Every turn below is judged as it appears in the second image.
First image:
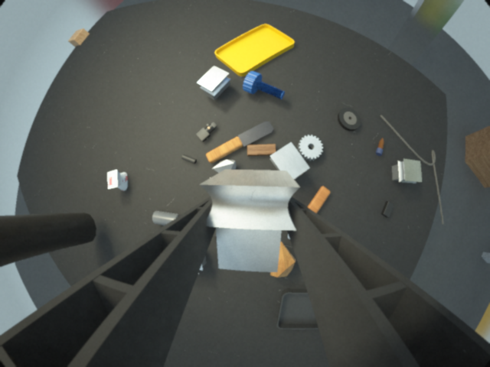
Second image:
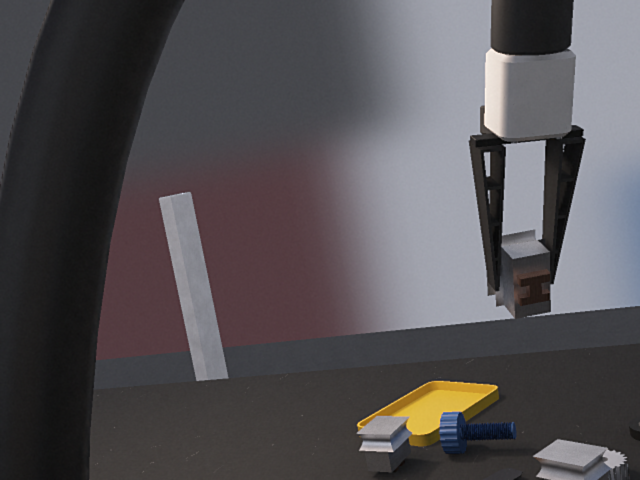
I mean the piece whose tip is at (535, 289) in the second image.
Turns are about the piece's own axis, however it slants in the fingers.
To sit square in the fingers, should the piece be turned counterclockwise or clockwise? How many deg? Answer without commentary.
4° clockwise

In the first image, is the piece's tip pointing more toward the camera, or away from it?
Away

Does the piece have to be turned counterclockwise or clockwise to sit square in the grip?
Clockwise
